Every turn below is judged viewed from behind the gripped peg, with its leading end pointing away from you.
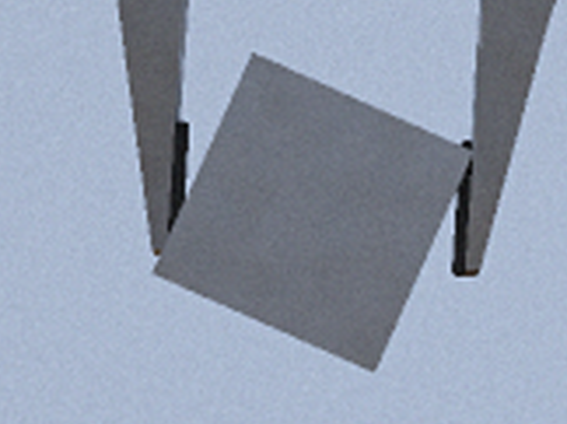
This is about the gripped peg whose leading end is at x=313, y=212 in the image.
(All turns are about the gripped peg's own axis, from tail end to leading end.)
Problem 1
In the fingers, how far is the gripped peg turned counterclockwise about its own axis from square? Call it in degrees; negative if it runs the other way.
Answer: 20
